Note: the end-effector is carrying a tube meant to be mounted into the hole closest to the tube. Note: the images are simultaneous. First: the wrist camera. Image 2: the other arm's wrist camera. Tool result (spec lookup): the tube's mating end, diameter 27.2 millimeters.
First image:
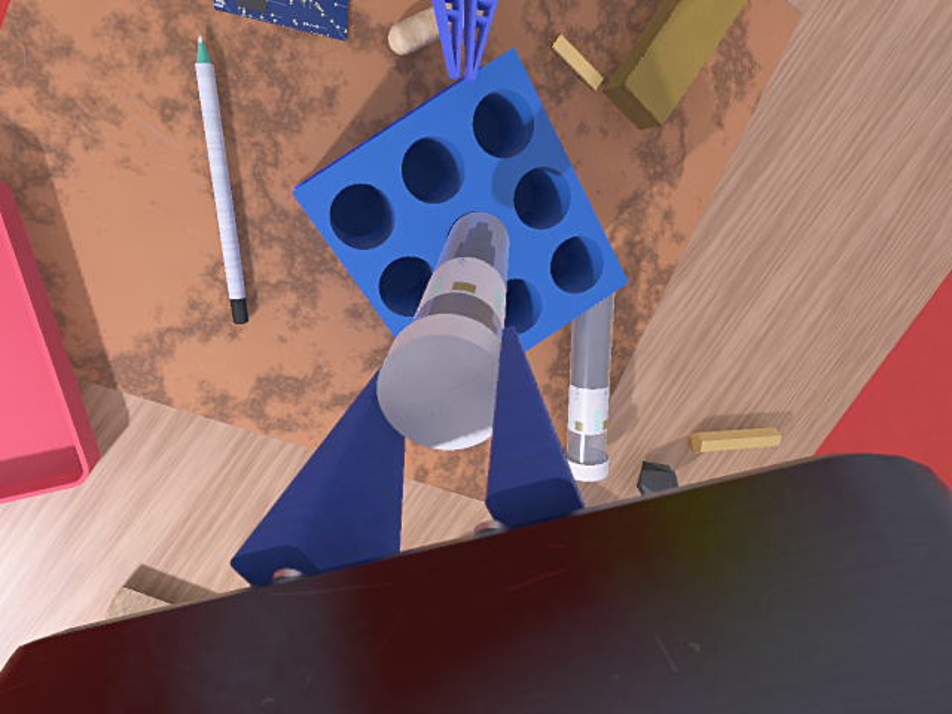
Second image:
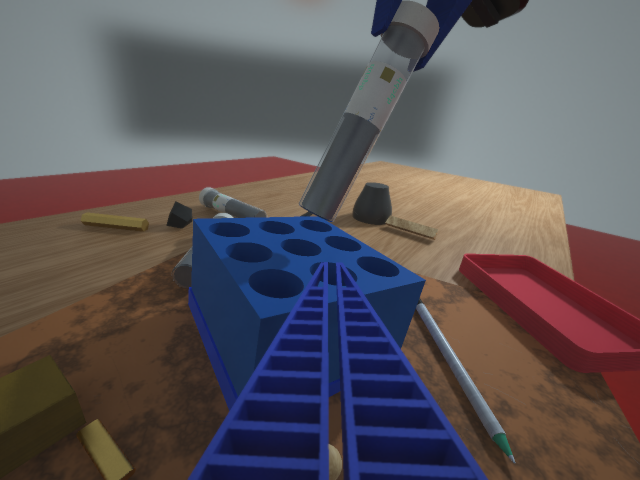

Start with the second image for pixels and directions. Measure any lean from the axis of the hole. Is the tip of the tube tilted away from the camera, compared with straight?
No

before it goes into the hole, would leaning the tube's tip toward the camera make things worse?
yes

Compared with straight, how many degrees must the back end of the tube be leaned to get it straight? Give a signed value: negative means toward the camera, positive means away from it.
-11.1°

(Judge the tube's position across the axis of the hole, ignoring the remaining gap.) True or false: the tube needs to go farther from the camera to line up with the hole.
True

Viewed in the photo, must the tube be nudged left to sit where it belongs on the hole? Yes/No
Yes

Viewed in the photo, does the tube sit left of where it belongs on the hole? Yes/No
No

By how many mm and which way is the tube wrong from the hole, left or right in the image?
5.9 mm right

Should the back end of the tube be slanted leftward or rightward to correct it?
It should be slanted leftward.

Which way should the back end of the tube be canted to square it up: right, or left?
It should be canted left.

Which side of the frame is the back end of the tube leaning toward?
Right
